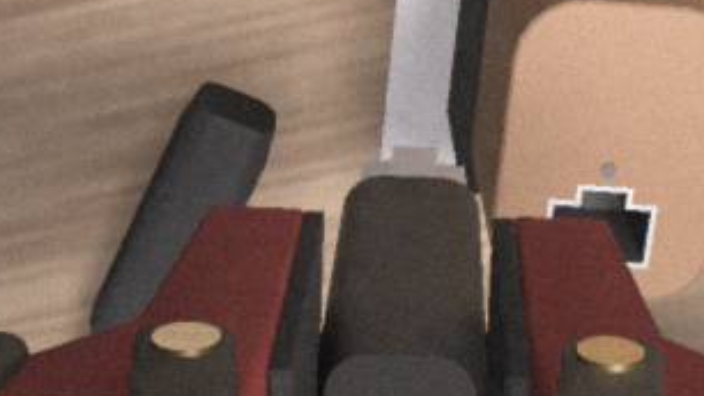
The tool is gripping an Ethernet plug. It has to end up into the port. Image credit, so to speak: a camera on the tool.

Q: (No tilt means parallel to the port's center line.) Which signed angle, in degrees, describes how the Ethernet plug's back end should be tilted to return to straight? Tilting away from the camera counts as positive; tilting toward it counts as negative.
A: +6°
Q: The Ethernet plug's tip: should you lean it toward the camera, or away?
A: toward
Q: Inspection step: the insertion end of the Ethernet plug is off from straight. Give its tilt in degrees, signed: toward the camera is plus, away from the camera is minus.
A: -6°
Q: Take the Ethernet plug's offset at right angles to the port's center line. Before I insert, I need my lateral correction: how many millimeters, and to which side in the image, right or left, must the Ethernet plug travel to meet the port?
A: 20.4 mm, right
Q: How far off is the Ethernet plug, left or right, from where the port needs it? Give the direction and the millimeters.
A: 20.4 mm left
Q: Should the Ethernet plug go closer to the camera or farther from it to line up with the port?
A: Farther
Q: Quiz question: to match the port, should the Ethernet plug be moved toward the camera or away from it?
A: Away from it
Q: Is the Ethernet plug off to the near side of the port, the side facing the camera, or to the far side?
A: near
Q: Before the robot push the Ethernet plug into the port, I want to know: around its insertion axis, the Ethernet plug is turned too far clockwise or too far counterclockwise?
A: Too far counterclockwise
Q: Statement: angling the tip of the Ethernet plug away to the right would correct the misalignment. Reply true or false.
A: false
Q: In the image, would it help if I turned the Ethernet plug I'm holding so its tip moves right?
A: No
